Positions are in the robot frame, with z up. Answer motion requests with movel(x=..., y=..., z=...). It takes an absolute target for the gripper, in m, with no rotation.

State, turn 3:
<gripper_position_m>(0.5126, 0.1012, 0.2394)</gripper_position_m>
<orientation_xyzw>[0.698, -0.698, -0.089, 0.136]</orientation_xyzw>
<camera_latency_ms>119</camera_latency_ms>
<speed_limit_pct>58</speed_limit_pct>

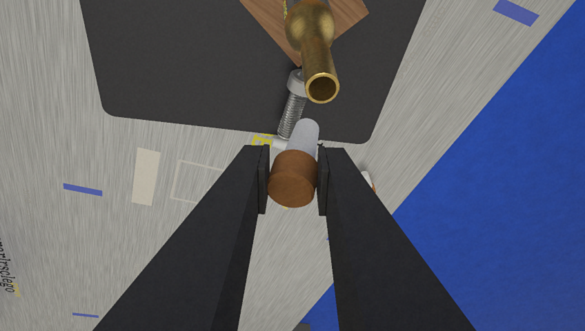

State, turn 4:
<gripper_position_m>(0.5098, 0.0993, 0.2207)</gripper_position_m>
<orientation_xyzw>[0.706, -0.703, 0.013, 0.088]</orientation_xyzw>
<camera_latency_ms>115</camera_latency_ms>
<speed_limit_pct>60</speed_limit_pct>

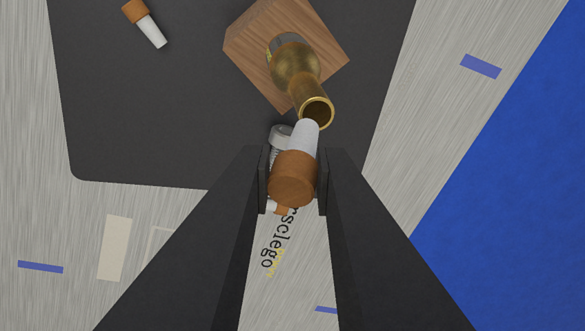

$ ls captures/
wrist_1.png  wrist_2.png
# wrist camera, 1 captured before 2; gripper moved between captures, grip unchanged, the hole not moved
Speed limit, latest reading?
60%

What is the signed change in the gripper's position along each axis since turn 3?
(-0.0028, -0.0019, -0.0187)

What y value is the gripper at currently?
0.0993
